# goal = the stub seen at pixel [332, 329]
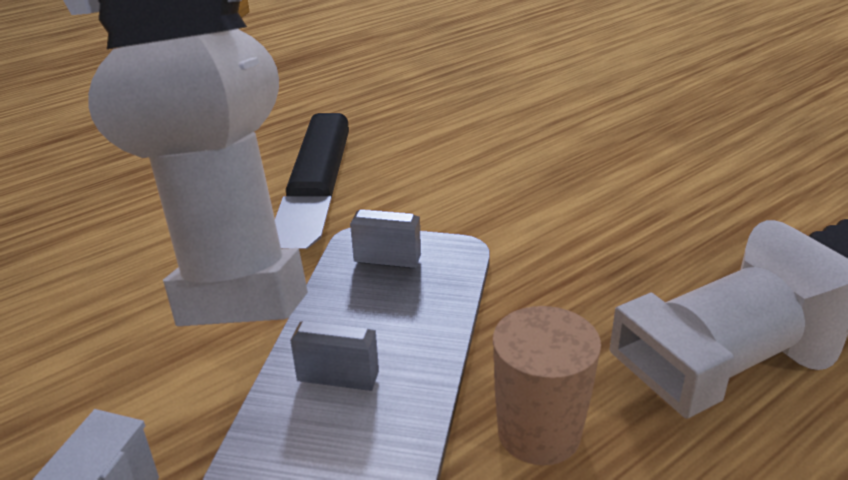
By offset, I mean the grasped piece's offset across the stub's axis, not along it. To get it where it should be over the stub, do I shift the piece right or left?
right
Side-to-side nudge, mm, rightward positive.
23 mm
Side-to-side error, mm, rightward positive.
-23 mm
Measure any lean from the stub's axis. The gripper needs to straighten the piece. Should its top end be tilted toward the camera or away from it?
toward
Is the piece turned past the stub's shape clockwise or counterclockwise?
counterclockwise
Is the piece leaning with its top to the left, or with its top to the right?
Top to the left
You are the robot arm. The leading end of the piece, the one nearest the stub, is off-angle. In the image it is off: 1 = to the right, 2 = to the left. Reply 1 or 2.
1
